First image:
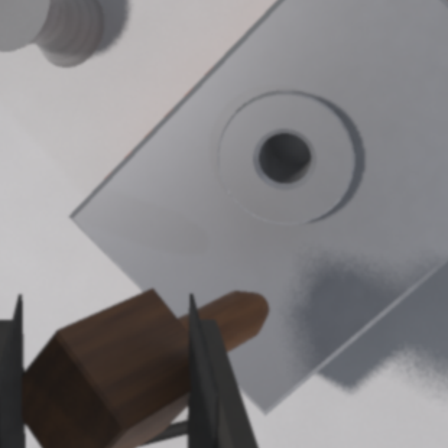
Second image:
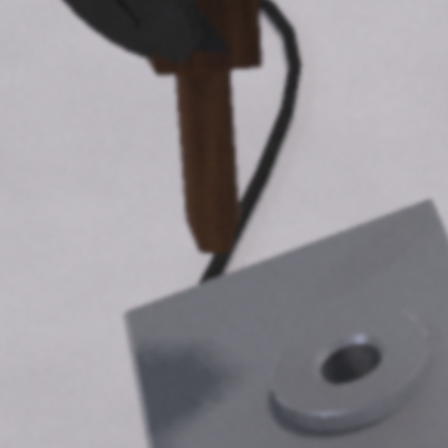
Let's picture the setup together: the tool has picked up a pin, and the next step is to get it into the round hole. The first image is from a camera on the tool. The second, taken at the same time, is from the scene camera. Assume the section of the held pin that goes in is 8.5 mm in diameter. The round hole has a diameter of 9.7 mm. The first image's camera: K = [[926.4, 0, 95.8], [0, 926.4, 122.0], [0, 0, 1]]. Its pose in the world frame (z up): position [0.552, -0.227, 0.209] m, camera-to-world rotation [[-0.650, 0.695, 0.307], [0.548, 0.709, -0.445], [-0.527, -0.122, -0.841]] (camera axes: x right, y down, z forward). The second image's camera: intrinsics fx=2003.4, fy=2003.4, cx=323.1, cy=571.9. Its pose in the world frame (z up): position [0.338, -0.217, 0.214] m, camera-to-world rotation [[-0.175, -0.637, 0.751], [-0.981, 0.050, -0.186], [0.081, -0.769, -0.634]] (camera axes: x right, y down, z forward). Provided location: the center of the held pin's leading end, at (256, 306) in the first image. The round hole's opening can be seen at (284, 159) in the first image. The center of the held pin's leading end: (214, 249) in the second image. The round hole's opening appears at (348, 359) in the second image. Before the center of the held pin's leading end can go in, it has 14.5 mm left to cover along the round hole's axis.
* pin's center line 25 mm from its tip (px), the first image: (173, 351)
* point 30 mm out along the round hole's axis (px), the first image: (267, 197)
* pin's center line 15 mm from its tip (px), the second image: (208, 153)
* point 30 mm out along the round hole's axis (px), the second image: (288, 198)
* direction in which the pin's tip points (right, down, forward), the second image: [0.04, 0.91, 0.42]
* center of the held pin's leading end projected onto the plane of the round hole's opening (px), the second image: (245, 322)
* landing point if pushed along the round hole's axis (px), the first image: (265, 280)
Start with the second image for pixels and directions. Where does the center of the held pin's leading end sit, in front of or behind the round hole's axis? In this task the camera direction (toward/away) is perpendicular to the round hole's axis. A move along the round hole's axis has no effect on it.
behind
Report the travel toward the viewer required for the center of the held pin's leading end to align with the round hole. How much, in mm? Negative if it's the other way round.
+19.9
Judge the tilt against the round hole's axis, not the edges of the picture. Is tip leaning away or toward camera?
toward
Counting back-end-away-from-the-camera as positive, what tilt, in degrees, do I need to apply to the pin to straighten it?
-16 degrees
